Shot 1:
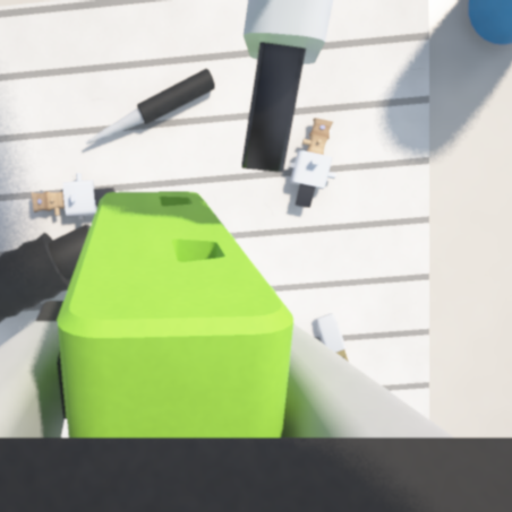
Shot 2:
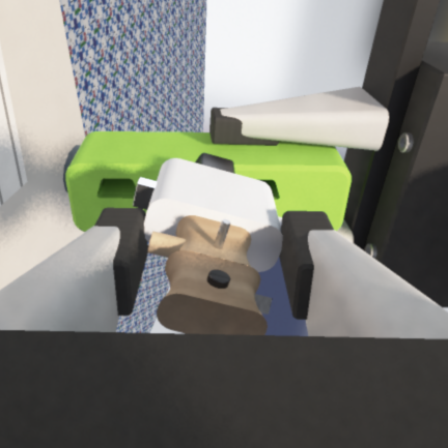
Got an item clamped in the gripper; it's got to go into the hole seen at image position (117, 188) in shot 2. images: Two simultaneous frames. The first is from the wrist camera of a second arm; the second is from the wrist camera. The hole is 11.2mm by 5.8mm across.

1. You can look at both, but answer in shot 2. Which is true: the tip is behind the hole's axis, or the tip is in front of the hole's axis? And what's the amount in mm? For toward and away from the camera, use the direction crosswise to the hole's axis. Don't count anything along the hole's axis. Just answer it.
14 mm in front
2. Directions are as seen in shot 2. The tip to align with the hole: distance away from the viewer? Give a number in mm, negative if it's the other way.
14
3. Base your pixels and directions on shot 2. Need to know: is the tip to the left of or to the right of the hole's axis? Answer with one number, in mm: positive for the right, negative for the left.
22
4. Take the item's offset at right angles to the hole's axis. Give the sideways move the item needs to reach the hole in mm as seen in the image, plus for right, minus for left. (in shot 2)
-22 mm
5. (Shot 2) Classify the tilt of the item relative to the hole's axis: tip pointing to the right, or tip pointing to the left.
Right
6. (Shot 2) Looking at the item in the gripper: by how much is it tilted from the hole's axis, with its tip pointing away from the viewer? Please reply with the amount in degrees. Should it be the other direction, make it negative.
5.8
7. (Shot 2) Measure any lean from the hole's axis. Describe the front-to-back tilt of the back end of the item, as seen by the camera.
Leaning toward the camera
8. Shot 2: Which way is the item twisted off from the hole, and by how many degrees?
Clockwise, 14.9°
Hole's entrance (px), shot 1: (175, 200)
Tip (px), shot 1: (262, 168)
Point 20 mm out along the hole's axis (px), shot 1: (176, 81)
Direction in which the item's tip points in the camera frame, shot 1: [-0.10, 0.92, 0.38]
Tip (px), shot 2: (214, 166)
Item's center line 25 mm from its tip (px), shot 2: (214, 212)
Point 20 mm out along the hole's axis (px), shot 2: (103, 231)
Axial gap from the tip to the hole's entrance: 8 mm
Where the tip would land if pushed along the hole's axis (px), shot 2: (214, 152)
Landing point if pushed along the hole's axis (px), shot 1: (258, 227)
